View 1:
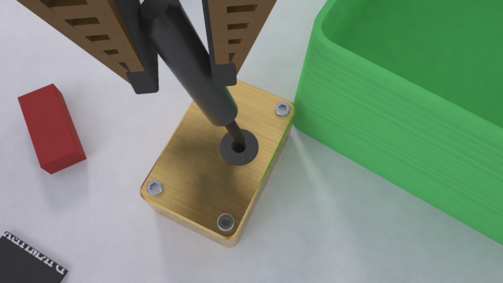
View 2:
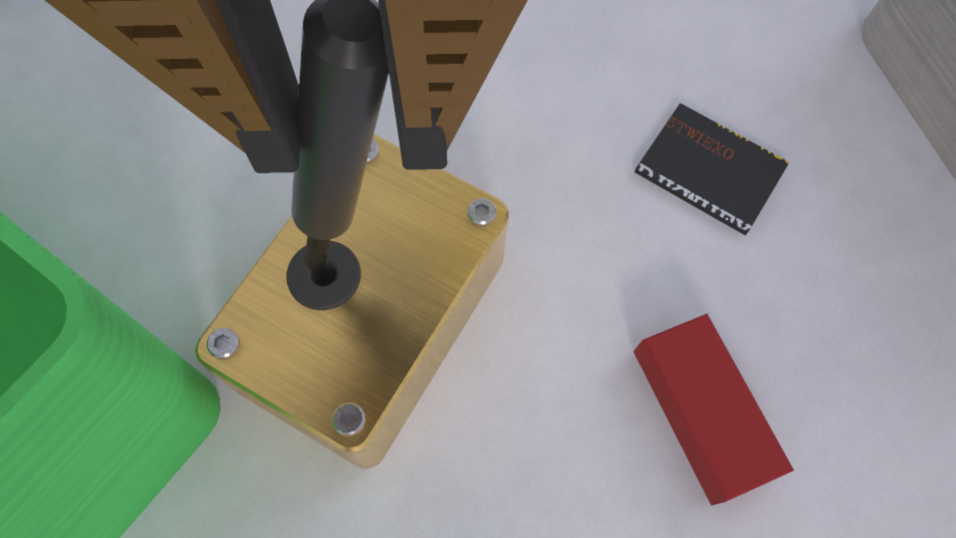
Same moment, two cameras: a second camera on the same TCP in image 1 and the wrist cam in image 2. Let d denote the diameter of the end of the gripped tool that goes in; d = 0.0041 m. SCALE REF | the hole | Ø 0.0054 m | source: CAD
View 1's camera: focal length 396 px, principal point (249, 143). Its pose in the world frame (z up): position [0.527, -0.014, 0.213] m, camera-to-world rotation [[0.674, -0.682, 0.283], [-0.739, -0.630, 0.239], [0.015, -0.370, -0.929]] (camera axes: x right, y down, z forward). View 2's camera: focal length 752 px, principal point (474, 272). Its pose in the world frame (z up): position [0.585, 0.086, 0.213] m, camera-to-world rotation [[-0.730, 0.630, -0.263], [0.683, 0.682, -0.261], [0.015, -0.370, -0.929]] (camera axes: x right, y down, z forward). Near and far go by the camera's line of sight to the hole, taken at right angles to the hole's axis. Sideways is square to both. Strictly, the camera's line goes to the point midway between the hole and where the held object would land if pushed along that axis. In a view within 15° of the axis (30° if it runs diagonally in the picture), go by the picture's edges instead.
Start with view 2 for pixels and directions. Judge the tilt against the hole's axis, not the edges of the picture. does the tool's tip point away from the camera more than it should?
yes
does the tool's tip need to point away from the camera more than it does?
no
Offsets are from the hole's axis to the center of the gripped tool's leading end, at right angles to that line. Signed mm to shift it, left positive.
-1.5 mm
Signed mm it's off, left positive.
1.5 mm
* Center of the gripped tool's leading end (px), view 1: (243, 144)
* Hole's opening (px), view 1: (239, 146)
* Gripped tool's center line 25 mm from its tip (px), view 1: (225, 117)
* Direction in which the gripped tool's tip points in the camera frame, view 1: [0.22, 0.36, 0.91]
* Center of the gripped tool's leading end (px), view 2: (313, 271)
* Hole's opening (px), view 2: (323, 273)
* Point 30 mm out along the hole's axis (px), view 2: (292, 206)
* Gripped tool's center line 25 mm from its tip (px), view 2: (321, 221)
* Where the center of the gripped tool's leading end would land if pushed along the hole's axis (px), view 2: (314, 273)
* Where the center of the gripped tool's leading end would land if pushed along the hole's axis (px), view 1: (243, 145)
